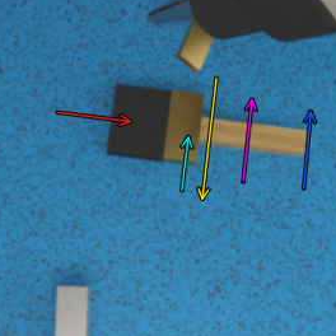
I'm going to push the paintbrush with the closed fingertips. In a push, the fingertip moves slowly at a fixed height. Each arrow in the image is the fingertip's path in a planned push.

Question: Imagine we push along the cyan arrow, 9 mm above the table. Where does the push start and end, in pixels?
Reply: From (181, 190) to (188, 137)

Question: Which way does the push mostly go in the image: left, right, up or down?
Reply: up

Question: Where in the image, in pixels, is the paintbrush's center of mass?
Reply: (189, 129)

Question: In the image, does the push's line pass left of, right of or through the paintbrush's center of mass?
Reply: Through it

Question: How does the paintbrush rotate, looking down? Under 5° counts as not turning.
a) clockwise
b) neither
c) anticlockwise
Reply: b
